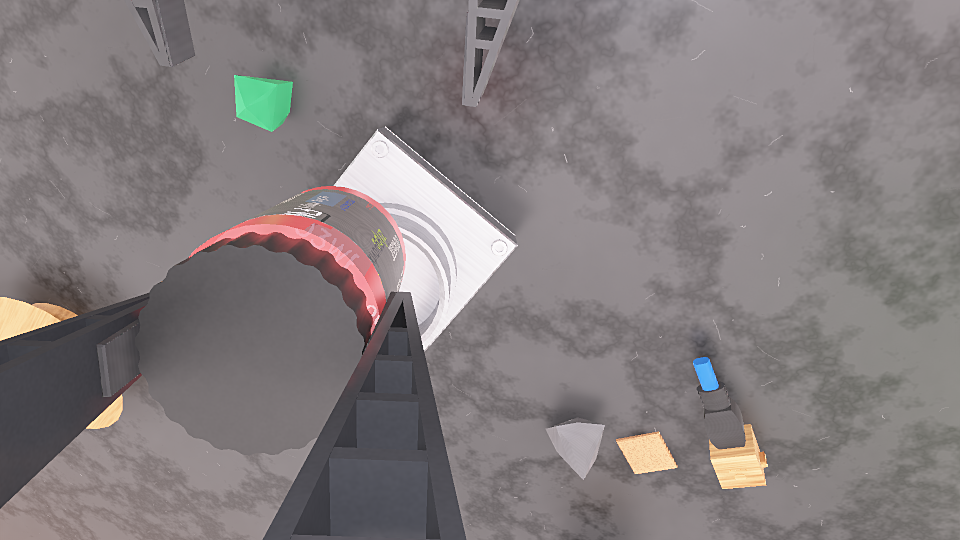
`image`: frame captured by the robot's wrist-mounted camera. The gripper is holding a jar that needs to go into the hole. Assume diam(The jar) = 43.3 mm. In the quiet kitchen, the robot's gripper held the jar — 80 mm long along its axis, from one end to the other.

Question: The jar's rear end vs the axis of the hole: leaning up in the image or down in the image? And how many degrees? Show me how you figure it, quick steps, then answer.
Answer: Leading end at (336, 255)
50 mm back along its center line: (294, 304)
If it were straight, that would be at (288, 306)
The difference has a component of 1.7 px up in the image
At about 4.14 px/mm, that's 1.7 / 4.14 = 0.4 mm
Its rear end leans asin(0.4 / 50) = 0° that way
Answer: 0°
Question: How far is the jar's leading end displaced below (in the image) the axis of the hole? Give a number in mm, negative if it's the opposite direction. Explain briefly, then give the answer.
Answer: Leading end at (336, 255), hole at (375, 294)
Gap along the axis ≈ 24.9 mm
Pushed straight in, it lands at (352, 238)
Its miss has a component of 56.6 px up in the image
Scale that way ≈ 2.73 px/mm
Offset = 56.6 / 2.73 = 20.7 mm
Answer: -20.7
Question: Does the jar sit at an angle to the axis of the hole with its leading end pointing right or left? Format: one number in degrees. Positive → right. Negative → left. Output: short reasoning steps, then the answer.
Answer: Leading end at (336, 255)
50 mm back along its center line: (294, 304)
If it were straight, that would be at (288, 306)
The difference has a component of 6.1 px right
At about 4.36 px/mm, that's 6.1 / 4.36 = 1.4 mm
Its rear end leans asin(1.4 / 50) = 2° that way, so its leading end points left
Answer: -2
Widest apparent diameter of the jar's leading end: 129 px
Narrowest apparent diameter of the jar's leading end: 121 px
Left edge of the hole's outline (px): (311, 295)
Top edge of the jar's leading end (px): (332, 191)
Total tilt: 2°
